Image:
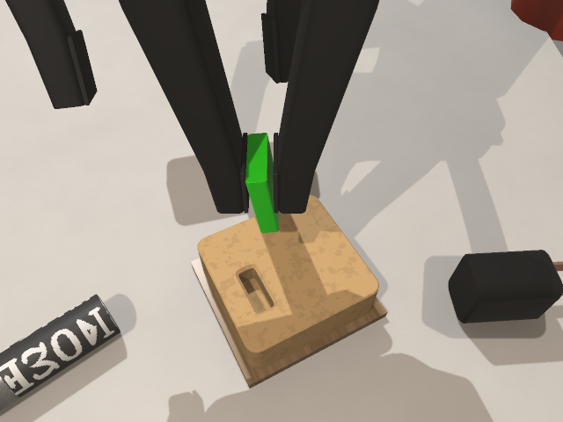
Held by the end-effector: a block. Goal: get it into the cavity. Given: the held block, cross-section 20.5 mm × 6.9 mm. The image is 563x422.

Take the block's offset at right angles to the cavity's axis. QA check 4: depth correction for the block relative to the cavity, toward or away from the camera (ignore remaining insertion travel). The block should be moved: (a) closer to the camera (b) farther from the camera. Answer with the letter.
a
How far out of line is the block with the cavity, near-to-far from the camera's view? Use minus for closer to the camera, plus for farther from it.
+9.8 mm
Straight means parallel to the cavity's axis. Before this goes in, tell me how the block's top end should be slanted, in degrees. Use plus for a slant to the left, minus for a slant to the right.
-7.0°
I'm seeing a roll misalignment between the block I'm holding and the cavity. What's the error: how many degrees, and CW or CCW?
27.8° CW
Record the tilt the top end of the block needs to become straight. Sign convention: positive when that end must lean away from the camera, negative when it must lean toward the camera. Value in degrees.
3.3°
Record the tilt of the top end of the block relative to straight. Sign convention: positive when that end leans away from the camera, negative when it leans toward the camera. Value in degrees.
-3.3°
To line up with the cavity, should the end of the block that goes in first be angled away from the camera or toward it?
toward
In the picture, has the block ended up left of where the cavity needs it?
No
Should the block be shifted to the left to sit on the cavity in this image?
Yes
